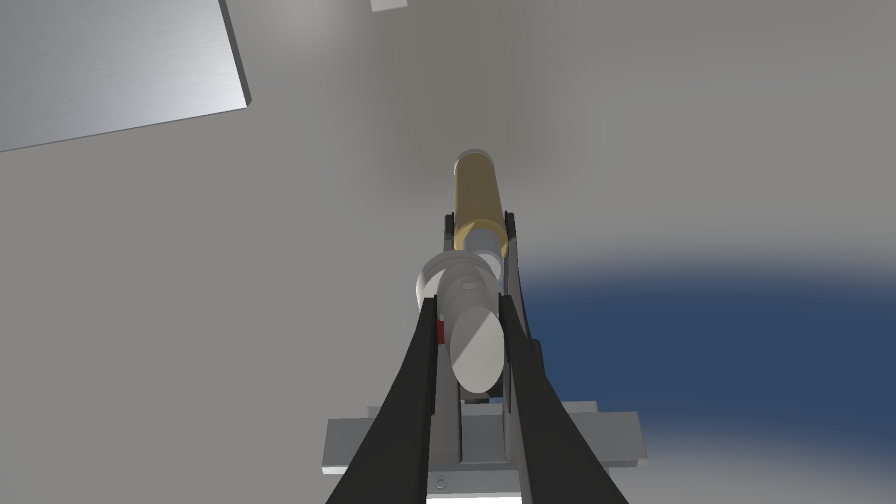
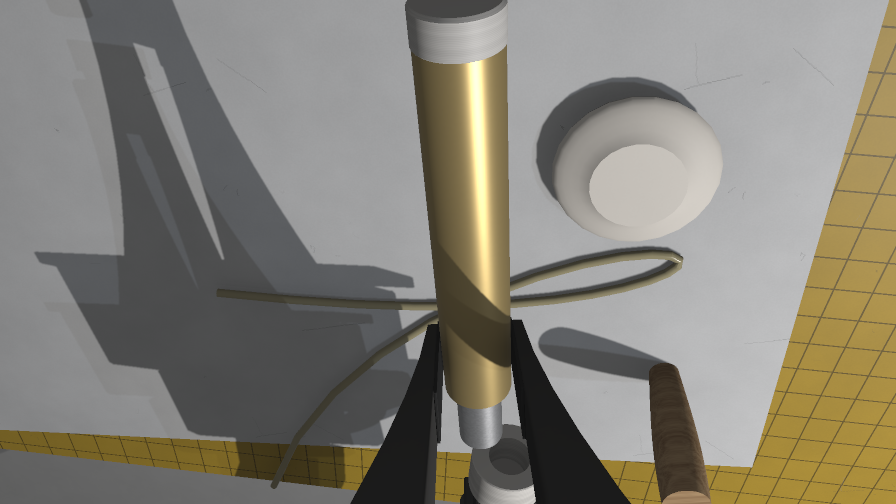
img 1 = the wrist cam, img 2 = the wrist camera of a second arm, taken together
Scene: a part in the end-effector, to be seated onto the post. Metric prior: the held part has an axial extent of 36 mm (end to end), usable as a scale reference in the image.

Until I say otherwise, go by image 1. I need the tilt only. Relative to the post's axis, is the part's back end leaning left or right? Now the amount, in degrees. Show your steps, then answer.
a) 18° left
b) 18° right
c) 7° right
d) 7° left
Leading end at (456, 287)
30 mm back along its center line: (473, 337)
If it were straight, that would be at (455, 344)
The difference has a component of 17.7 px right
At about 4.83 px/mm, that's 17.7 / 4.83 = 3.7 mm
Its back end leans asin(3.7 / 30) = 7° that way, so its leading end points left
So: c
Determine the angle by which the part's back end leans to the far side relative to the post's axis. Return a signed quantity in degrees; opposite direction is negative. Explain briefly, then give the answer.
Leading end at (456, 287)
30 mm back along its center line: (473, 337)
If it were straight, that would be at (455, 344)
The difference has a component of 5.8 px to the near side
At about 4.33 px/mm, that's 5.8 / 4.33 = 1.3 mm
Its back end leans asin(1.3 / 30) = 2° that way, so its leading end points to the far side
So: -2
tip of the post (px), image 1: (483, 270)
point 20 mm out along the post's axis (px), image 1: (486, 302)
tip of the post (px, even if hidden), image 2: (481, 432)
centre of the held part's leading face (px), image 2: (509, 456)
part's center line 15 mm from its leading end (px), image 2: (503, 485)
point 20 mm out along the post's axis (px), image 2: (483, 477)
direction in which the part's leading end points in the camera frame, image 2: [0.06, -0.73, -0.68]
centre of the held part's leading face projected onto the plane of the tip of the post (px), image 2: (509, 432)
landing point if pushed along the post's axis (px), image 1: (456, 272)
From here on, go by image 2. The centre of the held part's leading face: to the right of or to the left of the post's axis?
right
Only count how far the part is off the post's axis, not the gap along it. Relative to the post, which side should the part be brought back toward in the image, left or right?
Left
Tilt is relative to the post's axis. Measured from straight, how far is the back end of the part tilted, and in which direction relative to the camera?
2°, away from the camera
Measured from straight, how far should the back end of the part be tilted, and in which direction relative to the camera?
2°, toward the camera
